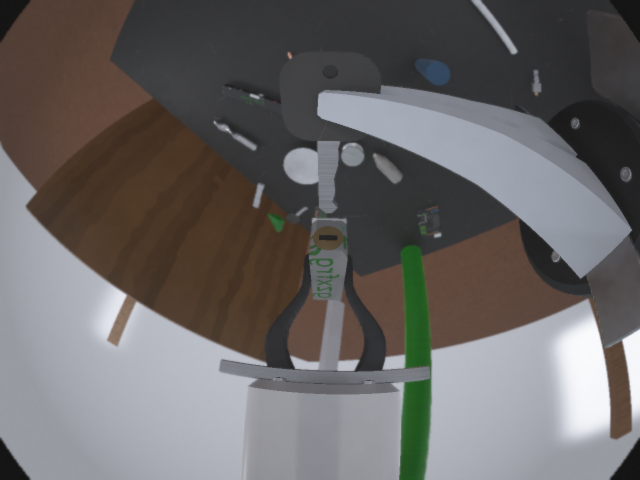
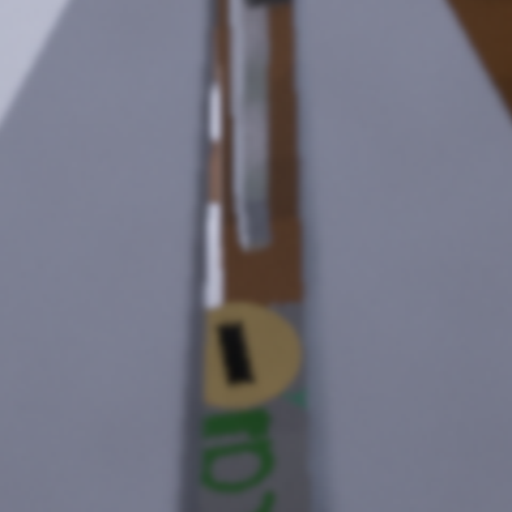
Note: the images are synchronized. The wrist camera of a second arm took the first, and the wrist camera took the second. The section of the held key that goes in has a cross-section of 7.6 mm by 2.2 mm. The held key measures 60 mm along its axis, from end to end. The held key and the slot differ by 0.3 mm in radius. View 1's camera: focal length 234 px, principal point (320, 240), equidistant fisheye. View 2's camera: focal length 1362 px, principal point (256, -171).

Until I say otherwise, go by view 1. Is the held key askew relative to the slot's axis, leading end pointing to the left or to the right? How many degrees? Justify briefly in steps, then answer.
Leading end at (328, 211)
50 mm back along its center line: (330, 85)
If it were straight, that would be at (330, 85)
The difference has a component of 0.1 px to the right
At about 3.68 px/mm, that's 0.1 / 3.68 = 0.0 mm
Its back end leans asin(0.0 / 50) = 0° that way
So: 0°
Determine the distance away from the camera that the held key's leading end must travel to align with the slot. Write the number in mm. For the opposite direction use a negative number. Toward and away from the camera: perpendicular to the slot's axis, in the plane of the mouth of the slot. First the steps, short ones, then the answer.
View 1: leading end at (328, 211), slot at (328, 237)
View 2: leading end at (253, 241), slot at (234, 353)
Let g be the gap along the axis, d the offset away from view 1's camera, and s the offset to the right in view 1
s ≈ 0.0 mm
In view 1 it looks 10.7 mm out along the axis: 0.62 g + 0.79 d = 10.7
In view 2 it looks 2.1 mm across the axis (right is positive): 0.99 d + 0.14 s = 2.1
Solving: g = 14.6 mm, d = 2.1 mm
So: -2.1
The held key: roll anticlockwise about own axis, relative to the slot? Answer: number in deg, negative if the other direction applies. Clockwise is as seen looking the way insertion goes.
0
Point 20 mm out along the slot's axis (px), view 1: (328, 205)
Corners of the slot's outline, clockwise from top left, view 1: (319, 234), (337, 235), (337, 240), (318, 240)
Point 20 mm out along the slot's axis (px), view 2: (230, 201)
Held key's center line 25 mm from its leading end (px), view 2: (249, 28)
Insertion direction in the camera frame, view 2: [0.01, 0.90, 0.44]
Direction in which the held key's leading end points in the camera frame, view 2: [0.01, 0.90, 0.44]
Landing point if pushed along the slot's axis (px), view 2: (255, 350)
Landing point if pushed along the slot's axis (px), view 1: (328, 234)
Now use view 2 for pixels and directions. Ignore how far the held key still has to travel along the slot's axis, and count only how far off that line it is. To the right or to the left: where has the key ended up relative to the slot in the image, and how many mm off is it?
To the right, 2.1 mm
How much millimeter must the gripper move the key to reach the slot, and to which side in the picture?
2.1 mm to the left
